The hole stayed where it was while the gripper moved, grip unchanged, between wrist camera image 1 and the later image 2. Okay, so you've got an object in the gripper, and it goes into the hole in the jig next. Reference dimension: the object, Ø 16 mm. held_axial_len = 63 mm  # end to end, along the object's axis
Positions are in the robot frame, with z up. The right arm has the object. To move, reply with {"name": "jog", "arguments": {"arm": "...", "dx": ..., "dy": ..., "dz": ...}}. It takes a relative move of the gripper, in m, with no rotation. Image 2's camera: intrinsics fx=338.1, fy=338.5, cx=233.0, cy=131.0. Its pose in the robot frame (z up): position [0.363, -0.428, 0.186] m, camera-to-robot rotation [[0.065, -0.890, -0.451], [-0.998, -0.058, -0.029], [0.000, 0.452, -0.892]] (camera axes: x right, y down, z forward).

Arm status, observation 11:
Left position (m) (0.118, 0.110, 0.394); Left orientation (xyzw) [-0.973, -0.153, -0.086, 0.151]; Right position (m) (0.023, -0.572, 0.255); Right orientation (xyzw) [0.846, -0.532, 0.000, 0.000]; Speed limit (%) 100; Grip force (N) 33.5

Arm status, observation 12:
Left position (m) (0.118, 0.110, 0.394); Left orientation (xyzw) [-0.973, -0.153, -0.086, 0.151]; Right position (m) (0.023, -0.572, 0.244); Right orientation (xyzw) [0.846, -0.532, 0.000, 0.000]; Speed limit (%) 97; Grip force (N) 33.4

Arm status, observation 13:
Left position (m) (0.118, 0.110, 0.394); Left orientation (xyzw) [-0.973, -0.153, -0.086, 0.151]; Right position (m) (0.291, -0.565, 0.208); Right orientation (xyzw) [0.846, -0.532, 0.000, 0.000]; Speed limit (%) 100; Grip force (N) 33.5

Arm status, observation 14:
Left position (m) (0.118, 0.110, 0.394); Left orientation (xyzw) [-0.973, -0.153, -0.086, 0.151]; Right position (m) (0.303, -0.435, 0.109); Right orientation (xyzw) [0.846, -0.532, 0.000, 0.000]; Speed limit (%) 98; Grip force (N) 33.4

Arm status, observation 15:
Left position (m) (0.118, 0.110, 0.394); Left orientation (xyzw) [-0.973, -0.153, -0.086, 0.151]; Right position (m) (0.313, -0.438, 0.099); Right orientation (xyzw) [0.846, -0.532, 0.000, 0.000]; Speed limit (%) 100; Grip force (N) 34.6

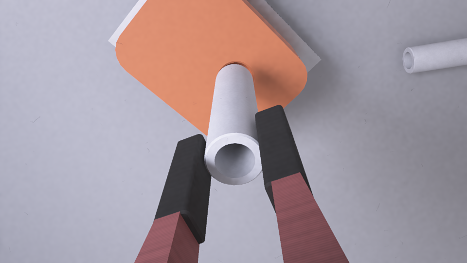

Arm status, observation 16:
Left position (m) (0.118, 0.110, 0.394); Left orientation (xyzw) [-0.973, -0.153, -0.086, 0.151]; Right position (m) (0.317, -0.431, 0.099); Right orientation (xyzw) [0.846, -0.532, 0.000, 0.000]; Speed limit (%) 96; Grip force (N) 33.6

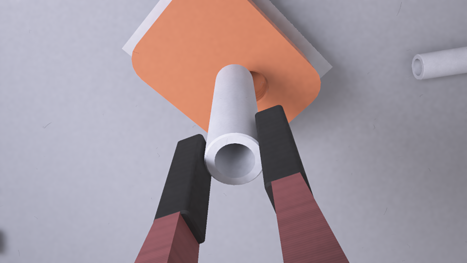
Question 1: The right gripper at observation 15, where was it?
(0.313, -0.438, 0.099)
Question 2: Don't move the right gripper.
{"name": "jog", "arguments": {"arm": "right", "dx": 0.000, "dy": 0.000, "dz": 0.000}}
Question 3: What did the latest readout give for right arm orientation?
[0.846, -0.532, 0.000, 0.000]
